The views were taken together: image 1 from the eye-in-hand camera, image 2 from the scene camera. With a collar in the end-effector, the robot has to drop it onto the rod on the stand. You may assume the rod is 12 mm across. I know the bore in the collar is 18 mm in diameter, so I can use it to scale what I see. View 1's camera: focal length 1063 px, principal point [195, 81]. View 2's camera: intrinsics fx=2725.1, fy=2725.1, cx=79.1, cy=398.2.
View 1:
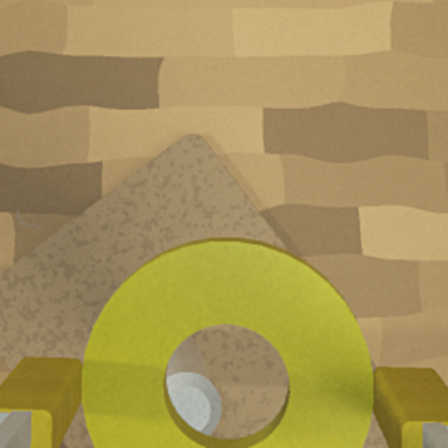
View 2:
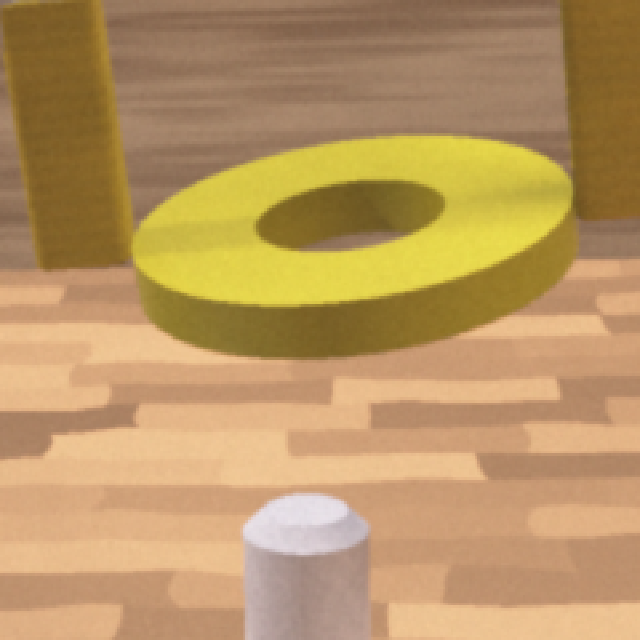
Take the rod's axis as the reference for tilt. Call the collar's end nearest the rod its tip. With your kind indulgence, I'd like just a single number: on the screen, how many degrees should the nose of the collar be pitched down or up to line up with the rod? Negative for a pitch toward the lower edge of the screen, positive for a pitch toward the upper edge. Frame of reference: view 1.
-5.1°

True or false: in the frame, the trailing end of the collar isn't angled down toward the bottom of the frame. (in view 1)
False

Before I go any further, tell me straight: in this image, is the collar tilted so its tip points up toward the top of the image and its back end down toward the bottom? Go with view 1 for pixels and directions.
Yes

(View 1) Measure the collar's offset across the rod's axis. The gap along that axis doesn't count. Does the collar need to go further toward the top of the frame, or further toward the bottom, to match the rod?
Further toward the bottom

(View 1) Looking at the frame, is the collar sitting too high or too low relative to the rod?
Too high

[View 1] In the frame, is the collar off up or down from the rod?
up

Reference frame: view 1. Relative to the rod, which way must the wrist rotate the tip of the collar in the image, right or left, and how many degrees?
Left, 6.7 degrees

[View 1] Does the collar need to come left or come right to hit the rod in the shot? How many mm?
Left, 5 mm

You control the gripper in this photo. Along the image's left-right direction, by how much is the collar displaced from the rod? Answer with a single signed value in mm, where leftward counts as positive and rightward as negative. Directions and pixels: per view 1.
-5 mm
